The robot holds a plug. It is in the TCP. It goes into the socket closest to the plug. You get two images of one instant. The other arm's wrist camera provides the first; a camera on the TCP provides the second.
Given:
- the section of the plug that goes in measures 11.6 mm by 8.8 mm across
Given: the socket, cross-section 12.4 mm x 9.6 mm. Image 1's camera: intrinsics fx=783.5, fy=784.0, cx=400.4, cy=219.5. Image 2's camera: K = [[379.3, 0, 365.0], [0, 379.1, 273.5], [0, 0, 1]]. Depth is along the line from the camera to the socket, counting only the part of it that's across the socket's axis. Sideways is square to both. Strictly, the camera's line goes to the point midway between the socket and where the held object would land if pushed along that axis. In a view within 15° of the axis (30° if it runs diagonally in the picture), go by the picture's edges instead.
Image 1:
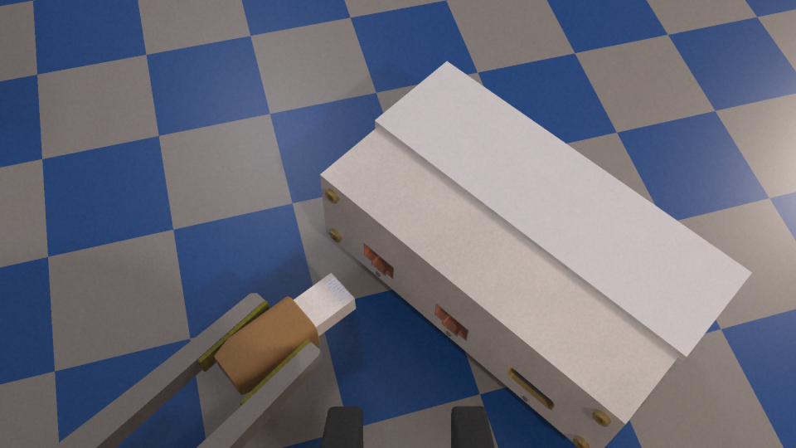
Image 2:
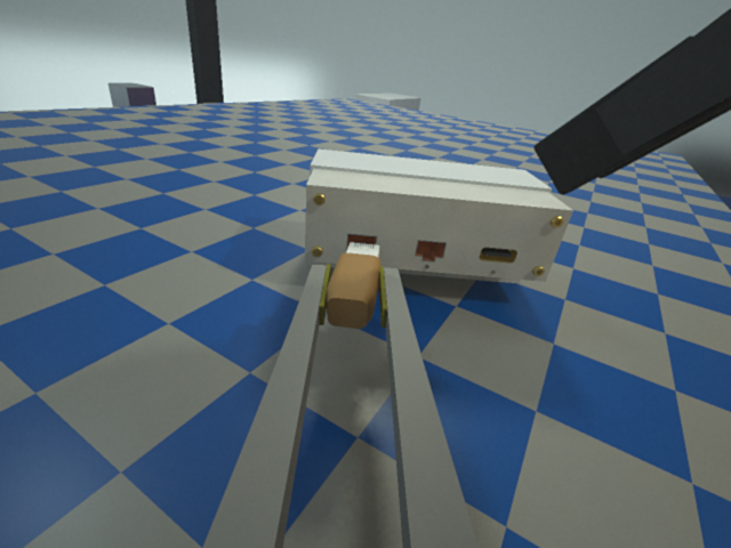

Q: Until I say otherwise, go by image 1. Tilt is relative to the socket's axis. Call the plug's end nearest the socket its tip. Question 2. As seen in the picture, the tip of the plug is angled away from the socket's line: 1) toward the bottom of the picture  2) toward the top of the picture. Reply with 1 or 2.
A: 1

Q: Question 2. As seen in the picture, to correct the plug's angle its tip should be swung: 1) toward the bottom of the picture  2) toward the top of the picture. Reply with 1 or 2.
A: 2

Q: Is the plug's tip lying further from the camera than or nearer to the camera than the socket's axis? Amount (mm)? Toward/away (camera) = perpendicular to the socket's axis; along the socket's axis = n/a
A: Nearer, 4.2 mm

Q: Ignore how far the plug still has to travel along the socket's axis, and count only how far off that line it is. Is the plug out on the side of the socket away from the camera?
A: No

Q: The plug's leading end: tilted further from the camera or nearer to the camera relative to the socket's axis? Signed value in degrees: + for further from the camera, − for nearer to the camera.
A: -3

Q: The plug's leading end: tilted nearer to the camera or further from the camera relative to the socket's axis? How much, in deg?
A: Nearer, 3 degrees
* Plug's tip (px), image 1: (344, 290)
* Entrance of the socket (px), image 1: (378, 261)
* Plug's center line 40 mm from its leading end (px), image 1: (234, 370)
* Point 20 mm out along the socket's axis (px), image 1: (334, 302)
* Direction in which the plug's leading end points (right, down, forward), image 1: [0.76, -0.55, 0.34]
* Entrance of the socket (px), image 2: (361, 243)
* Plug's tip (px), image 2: (364, 251)
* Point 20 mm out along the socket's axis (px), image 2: (361, 264)
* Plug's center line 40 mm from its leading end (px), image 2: (348, 308)
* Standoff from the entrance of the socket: 16.2 mm
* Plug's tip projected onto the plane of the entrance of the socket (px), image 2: (364, 234)
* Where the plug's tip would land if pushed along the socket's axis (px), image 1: (380, 256)
